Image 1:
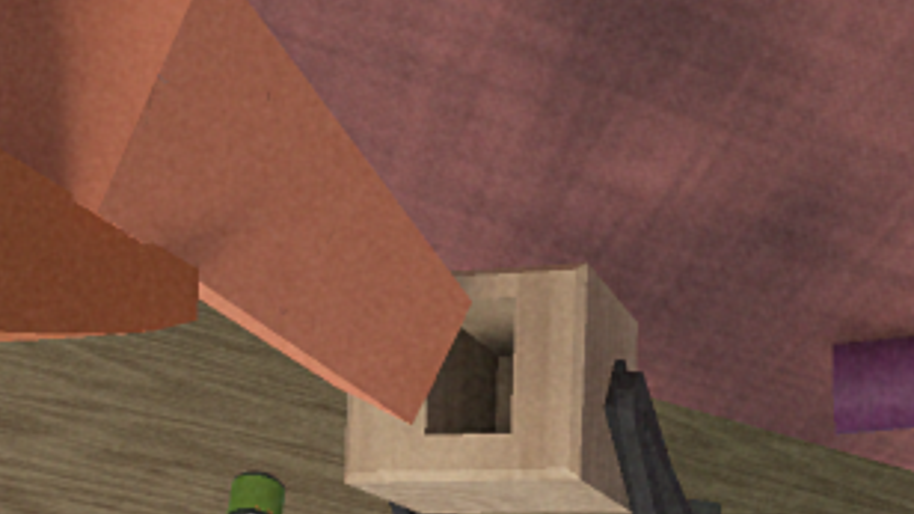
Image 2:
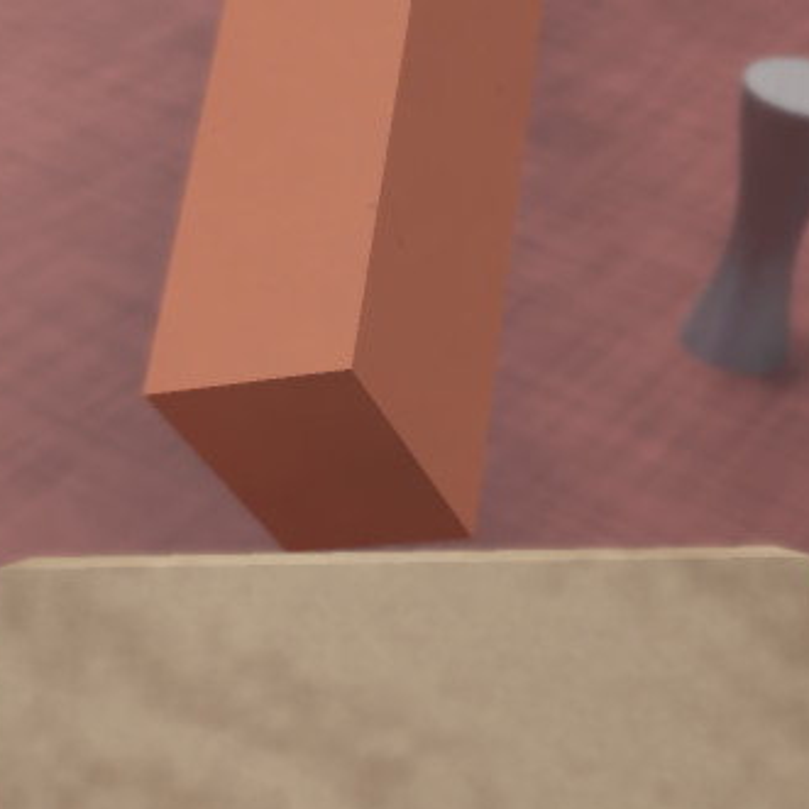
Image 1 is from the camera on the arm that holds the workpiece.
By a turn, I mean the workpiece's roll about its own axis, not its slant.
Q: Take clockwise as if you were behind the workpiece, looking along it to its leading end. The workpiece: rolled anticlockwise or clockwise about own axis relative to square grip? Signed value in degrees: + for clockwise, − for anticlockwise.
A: 25
